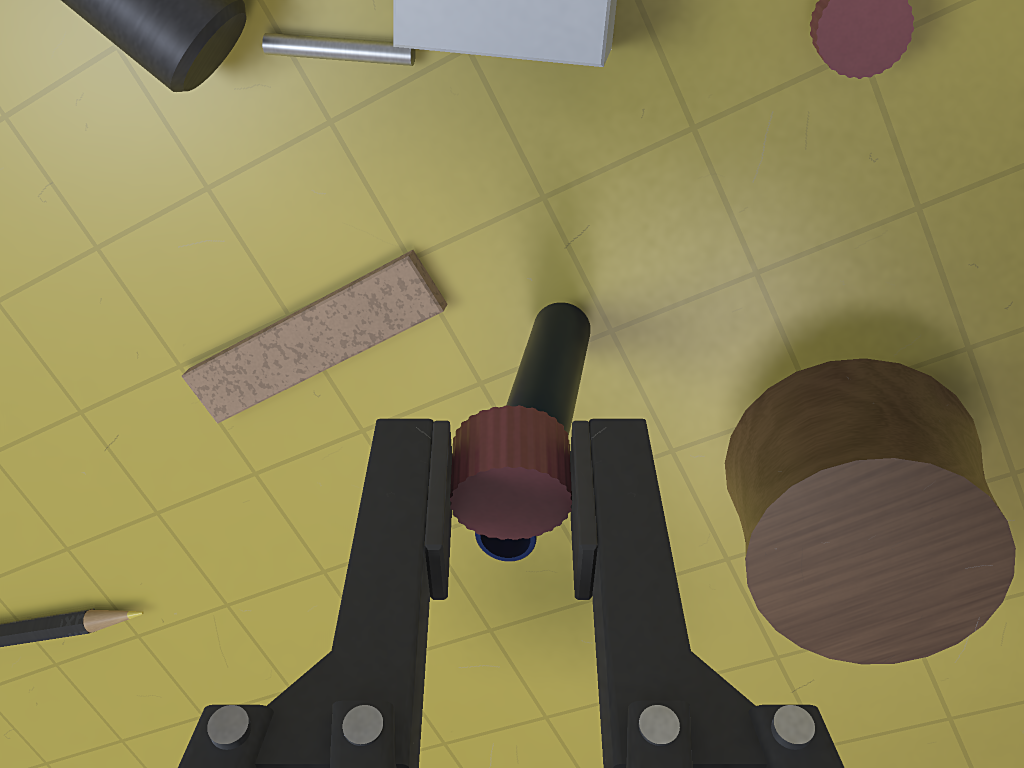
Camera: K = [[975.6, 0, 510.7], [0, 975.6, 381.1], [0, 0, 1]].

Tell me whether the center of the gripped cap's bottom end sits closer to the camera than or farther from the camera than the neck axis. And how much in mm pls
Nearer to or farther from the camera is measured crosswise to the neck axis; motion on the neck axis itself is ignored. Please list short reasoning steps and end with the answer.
Leading end at (511, 444), neck at (505, 537)
Gap along the axis ≈ 4.9 mm
Pushed straight on, it lands at (515, 428)
Its miss has a component of 107.4 px closer to the camera
Scale that way ≈ 4.97 px/mm
Offset = 107.4 / 4.97 = 21.6 mm
So: 21.6 mm closer

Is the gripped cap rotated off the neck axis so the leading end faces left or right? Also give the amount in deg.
13 degrees left

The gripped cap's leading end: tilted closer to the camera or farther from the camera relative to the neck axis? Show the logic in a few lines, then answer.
If it were straight, the gripped cap would be seen about 33° from end-on
It's seen about 50° from end-on
Its back end leans 50 - 33 = 17° farther from the camera, so its leading end points closer to the camera
So: Closer
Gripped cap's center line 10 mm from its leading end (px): (511, 495)
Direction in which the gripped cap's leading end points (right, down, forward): [0.00, -0.73, 0.68]
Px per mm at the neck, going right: 5.8
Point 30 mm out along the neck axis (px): (471, 661)
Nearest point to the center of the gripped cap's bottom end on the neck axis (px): (500, 554)
